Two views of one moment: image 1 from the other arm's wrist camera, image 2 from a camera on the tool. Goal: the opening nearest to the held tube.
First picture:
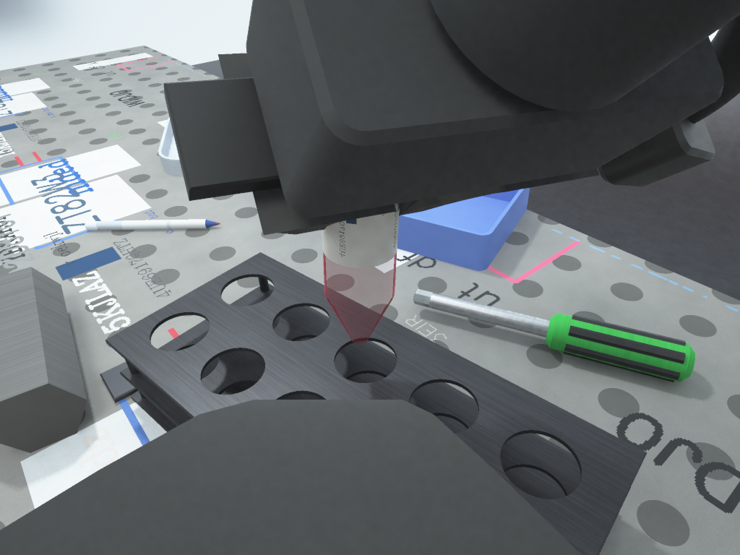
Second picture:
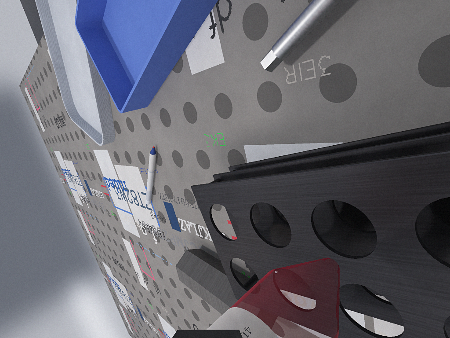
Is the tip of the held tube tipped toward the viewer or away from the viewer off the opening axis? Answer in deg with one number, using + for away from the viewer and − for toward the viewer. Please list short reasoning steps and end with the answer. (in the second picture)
If it were straight, the held tube would be seen about 48° from end-on
It's seen about 45° from end-on
Its tail end leans 48 - 45 = 3° toward the viewer, so its tip points away from the viewer
Answer: 3
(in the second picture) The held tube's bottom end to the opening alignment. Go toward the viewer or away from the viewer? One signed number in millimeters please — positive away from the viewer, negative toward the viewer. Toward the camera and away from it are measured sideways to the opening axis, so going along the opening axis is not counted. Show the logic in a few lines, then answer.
The second picture: tip at (330, 265), opening at (341, 229)
The first picture: tip at (359, 338), opening at (365, 359)
Let g be the gap along the axis, d the offset away from the second picture's camera, and s the offset to the right in the second picture
s ≈ 5.1 mm
In the second picture it looks 12.6 mm out along the axis: 0.66 g + 0.75 d - 0.02 s = 12.6
In the first picture it looks -1.9 mm across the axis (right is positive): -1.0 d + 0.05 s = -1.9
Solving: g = 16.8 mm, d = 2.2 mm
Answer: -2.2
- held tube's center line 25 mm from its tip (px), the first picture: (359, 287)
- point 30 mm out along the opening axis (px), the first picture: (362, 304)
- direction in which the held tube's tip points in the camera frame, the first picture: [-0.01, 0.82, 0.57]
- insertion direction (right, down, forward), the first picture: [0.03, 0.81, 0.59]
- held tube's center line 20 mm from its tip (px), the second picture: (302, 300)
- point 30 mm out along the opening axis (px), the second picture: (303, 274)
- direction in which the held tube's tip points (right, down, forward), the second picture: [0.71, -0.31, 0.64]
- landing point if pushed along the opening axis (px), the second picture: (349, 241)
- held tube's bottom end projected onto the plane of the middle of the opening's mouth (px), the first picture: (361, 368)
